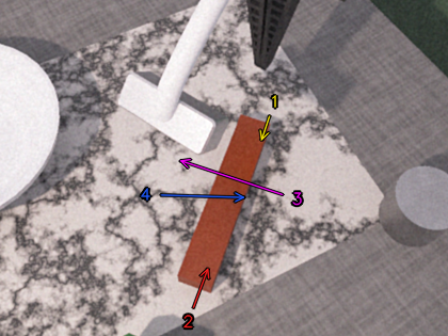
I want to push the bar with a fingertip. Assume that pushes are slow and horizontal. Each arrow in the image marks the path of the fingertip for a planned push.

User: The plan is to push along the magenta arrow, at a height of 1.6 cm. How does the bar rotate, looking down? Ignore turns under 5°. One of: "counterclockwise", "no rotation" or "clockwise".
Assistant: counterclockwise
